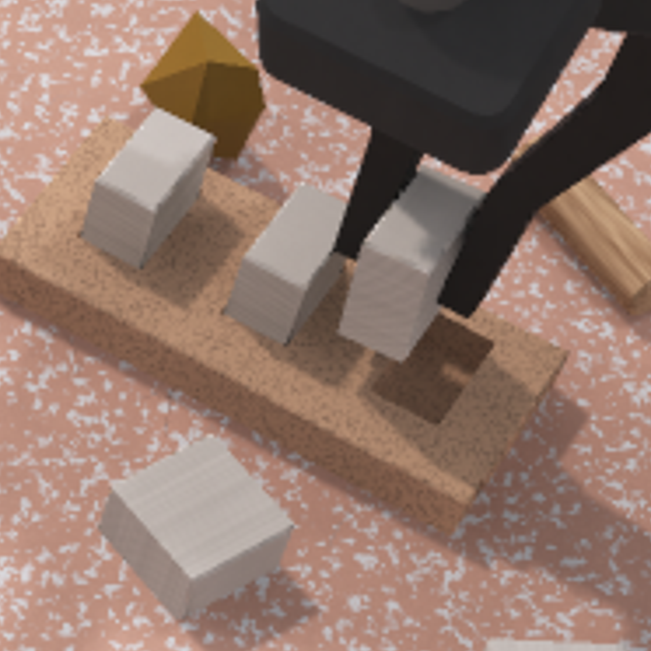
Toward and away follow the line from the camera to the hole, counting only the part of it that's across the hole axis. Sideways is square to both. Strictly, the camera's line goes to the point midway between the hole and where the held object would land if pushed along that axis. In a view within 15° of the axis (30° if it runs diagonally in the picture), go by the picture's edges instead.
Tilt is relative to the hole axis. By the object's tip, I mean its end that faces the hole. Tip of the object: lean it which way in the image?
Left
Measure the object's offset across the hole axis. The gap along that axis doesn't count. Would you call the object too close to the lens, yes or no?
No
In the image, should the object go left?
No
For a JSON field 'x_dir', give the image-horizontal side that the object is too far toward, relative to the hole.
left
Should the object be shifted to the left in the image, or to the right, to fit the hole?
It should be shifted to the right.
